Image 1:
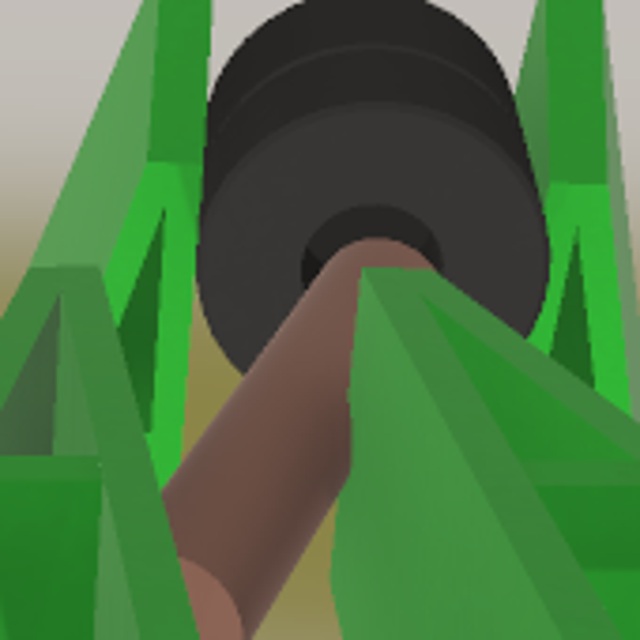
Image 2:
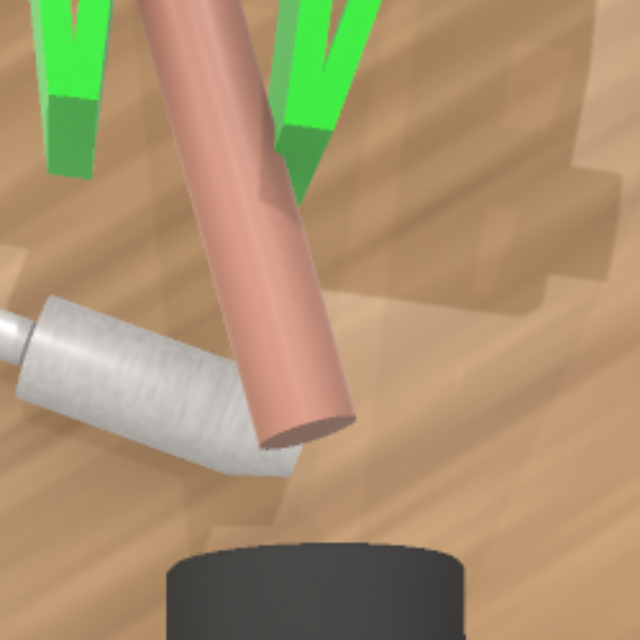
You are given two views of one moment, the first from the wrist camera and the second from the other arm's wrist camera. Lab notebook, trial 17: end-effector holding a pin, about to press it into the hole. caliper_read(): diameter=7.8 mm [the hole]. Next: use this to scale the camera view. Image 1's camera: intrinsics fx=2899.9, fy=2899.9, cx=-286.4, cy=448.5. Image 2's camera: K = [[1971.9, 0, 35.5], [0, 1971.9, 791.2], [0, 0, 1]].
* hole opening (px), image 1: (371, 269)
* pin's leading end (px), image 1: (380, 298)
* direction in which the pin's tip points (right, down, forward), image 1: [0.41, -0.38, 0.83]
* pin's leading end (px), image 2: (307, 432)
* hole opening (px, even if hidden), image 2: (313, 566)
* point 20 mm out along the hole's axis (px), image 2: (311, 268)
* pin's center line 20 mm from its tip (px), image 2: (229, 150)
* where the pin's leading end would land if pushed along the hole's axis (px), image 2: (308, 571)
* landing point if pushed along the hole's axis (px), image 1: (374, 236)

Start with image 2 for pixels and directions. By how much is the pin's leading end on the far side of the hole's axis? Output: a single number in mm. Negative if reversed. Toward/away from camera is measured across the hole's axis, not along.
+2.0

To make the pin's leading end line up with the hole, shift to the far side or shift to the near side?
near side

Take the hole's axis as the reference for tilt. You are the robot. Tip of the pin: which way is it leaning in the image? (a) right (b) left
a

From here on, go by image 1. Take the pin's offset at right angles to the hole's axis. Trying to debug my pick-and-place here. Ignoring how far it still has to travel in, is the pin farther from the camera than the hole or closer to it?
Closer

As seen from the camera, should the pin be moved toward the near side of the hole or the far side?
far
